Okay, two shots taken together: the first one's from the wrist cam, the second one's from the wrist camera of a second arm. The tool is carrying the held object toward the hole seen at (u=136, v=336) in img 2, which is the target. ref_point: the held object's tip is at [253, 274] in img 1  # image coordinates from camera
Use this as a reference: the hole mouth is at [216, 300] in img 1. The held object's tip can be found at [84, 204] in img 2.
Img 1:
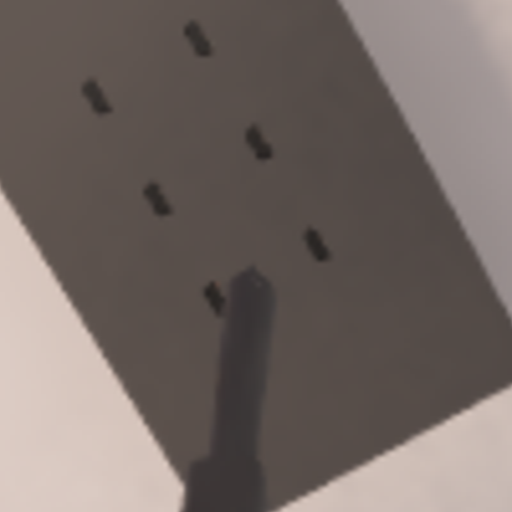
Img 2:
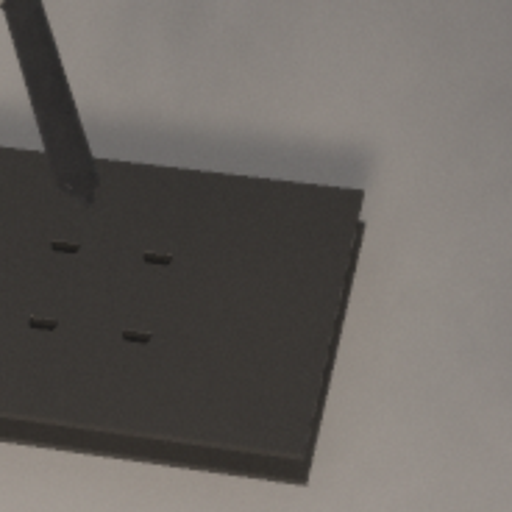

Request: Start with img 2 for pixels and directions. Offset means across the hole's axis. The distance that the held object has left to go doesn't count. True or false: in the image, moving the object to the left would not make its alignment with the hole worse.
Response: False
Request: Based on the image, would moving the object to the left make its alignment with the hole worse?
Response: Yes
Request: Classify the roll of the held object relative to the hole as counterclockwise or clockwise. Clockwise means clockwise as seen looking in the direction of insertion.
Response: Clockwise
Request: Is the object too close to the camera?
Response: No.
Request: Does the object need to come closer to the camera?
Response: Yes.
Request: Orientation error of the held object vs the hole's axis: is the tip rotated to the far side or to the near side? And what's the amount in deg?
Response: 8 degrees to the far side
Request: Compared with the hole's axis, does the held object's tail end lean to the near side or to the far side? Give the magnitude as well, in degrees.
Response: 8 degrees to the near side
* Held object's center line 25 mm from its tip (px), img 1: [242, 371]
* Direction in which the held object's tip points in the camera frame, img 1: [0.16, -0.42, 0.89]
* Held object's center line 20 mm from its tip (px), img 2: [60, 126]
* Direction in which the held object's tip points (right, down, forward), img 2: [0.07, 0.23, 0.97]
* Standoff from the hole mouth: 20.3 mm
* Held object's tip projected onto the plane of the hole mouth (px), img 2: [106, 290]
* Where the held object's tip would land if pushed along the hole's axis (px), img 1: [242, 228]
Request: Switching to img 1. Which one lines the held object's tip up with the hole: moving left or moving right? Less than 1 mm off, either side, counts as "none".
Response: Left
